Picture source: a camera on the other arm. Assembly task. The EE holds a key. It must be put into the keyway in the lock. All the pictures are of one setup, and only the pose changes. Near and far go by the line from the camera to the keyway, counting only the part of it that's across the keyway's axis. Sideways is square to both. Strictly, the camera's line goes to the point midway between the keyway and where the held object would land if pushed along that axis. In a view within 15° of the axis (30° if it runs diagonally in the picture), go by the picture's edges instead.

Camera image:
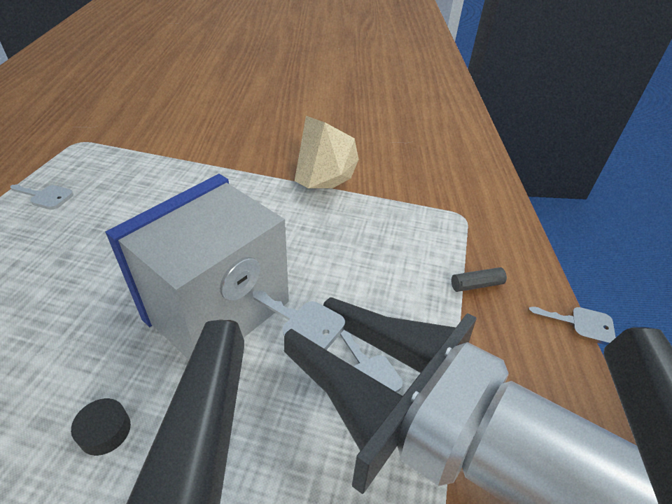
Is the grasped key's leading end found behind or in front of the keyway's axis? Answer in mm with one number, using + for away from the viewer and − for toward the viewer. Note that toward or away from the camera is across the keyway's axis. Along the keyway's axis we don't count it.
1.1
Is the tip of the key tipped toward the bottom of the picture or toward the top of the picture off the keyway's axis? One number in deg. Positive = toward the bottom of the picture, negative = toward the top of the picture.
6
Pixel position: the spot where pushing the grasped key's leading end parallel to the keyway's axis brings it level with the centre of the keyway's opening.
(241, 282)

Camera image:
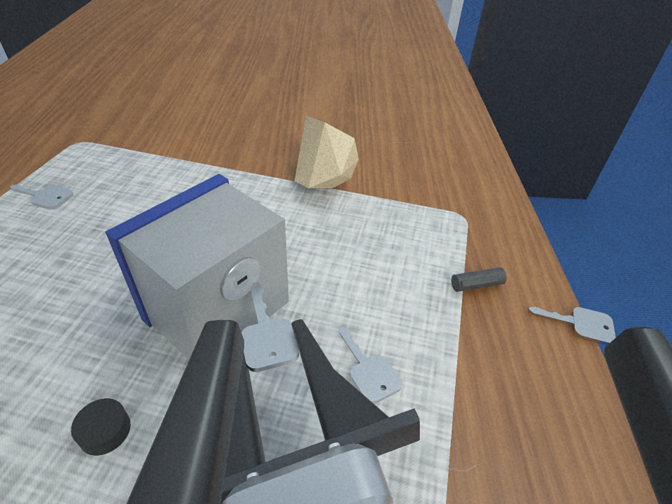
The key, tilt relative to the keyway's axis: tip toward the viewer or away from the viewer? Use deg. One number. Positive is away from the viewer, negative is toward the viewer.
18
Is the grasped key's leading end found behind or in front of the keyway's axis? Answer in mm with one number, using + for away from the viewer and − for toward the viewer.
2.0
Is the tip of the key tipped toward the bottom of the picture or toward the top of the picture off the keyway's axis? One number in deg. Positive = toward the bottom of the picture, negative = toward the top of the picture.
-27
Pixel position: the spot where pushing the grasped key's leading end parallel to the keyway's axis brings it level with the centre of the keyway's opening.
(246, 277)

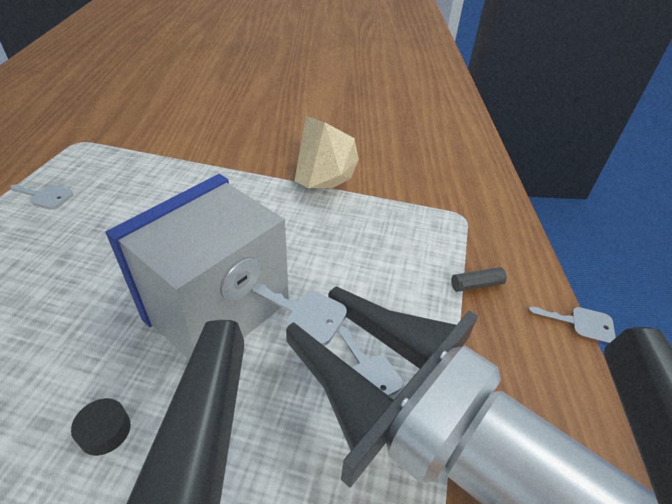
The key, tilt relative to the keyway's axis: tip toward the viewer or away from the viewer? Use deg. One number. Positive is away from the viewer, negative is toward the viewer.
-4
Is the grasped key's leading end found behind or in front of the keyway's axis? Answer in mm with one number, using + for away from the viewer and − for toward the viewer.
2.3
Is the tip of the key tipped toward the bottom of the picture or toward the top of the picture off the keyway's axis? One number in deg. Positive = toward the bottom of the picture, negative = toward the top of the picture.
9
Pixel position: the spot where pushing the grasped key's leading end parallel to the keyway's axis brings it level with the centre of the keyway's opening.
(245, 279)

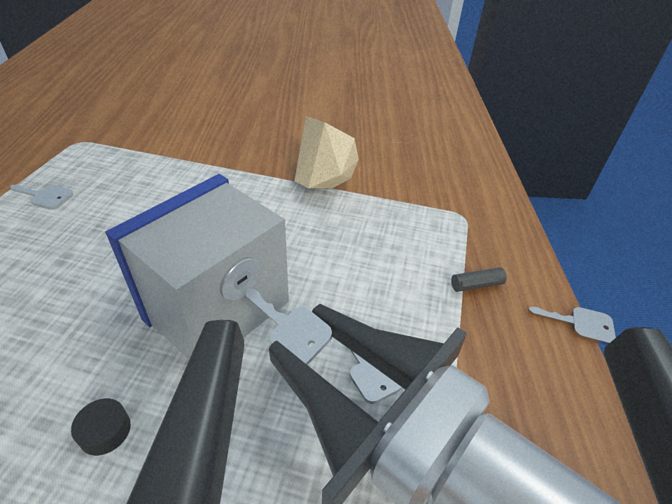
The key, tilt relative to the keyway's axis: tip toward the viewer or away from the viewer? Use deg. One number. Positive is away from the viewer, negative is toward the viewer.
0
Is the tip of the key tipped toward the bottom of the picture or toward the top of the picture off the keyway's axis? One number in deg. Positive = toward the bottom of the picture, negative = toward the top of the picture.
-3
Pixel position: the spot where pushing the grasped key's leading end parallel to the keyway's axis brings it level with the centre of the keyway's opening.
(239, 283)

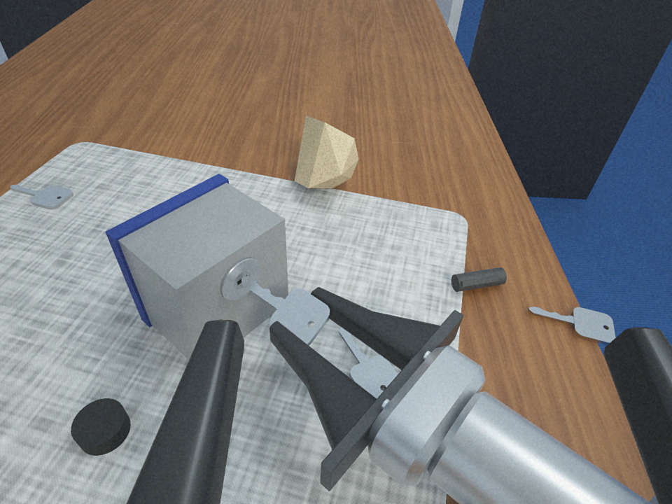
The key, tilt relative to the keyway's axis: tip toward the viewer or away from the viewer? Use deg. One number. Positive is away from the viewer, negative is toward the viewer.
-1
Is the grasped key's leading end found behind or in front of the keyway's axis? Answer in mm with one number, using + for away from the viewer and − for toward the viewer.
-2.0
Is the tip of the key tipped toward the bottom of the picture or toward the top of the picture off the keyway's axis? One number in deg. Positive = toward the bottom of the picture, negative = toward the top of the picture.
2
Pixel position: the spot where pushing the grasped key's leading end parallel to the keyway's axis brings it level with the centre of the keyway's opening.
(241, 277)
